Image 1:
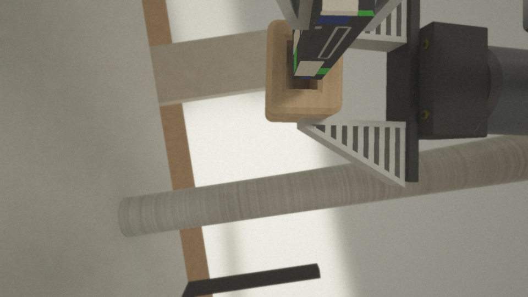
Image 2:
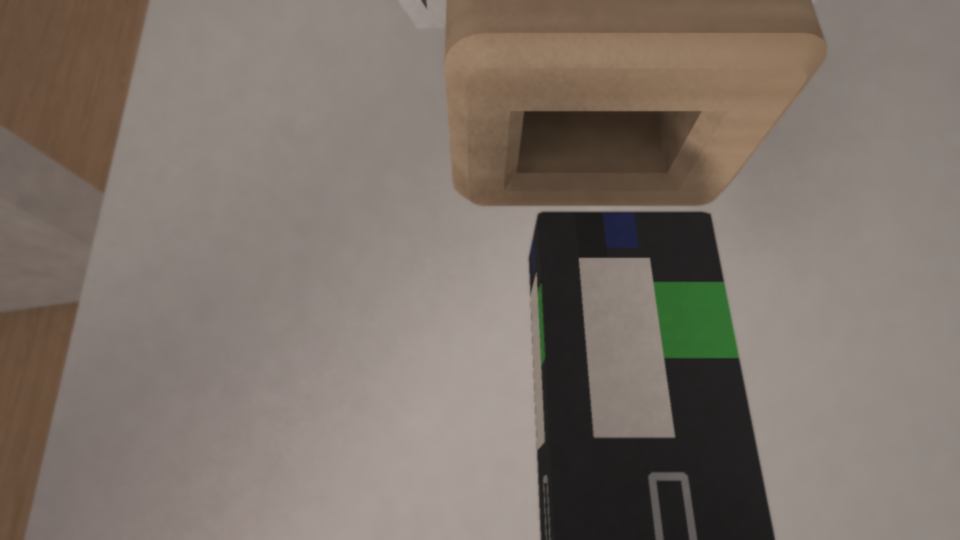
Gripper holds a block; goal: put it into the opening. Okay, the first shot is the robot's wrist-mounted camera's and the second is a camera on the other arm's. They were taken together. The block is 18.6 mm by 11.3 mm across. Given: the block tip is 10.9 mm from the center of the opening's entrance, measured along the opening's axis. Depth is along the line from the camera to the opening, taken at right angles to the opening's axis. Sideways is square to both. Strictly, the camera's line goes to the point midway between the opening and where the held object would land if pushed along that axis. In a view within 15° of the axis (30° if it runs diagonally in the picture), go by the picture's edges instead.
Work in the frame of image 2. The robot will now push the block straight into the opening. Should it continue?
Yes. It's lined up and straight, so push it straight in.

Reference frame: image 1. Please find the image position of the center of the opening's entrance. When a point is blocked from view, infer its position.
(302, 63)

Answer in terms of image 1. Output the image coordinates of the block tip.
(306, 55)

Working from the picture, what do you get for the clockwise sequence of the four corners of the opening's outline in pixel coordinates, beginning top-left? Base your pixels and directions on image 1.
(287, 38), (319, 39), (318, 88), (286, 88)

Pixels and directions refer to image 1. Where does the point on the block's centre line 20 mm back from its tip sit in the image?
(316, 35)

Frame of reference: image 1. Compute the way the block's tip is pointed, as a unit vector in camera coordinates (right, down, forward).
[0.00, 0.02, 1.00]

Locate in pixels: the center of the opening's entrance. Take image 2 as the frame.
(603, 155)

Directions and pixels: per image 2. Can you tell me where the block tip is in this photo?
(611, 232)

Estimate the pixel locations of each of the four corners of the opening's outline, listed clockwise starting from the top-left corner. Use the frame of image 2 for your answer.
(524, 121), (705, 121), (669, 184), (517, 184)

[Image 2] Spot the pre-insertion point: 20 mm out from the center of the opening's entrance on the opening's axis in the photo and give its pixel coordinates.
(620, 306)

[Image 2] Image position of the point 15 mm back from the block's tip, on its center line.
(626, 358)

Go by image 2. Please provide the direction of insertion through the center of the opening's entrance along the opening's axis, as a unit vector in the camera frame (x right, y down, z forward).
[0.00, -0.91, 0.41]

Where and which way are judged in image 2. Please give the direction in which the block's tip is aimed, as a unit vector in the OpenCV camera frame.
[0.00, -0.91, 0.41]

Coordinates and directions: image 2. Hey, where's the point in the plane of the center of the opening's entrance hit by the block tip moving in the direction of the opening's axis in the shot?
(603, 155)

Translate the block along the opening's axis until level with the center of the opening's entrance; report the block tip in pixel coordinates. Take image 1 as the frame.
(302, 63)
